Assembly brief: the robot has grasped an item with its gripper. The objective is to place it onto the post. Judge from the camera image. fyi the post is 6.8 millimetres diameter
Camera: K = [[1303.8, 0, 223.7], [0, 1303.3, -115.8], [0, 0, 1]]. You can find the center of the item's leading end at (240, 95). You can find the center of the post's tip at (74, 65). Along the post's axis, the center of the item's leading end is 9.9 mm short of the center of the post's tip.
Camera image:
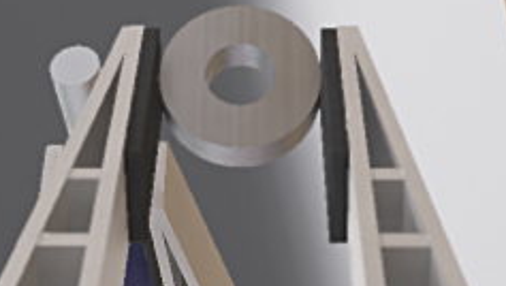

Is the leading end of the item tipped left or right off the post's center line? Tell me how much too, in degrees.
2.0° left
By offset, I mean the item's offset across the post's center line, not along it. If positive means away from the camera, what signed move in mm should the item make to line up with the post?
+18.6 mm
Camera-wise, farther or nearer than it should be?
Nearer
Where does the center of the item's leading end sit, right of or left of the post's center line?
right
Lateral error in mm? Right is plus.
20.2 mm
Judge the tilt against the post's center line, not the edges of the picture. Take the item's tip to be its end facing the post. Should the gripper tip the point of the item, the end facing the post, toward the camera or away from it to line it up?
Toward the camera
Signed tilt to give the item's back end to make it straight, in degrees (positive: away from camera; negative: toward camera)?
+8.6°
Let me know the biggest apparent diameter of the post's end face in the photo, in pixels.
50
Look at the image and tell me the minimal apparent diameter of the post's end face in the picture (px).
38
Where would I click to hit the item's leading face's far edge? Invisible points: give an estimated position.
(224, 29)
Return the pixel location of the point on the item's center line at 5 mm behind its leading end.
(240, 74)
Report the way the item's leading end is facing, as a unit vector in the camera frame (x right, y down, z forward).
[0.03, 0.62, 0.79]
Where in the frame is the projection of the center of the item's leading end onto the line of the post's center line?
(61, 19)
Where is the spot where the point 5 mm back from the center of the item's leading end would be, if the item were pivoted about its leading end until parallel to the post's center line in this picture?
(237, 70)
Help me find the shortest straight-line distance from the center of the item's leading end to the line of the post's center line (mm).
27.5
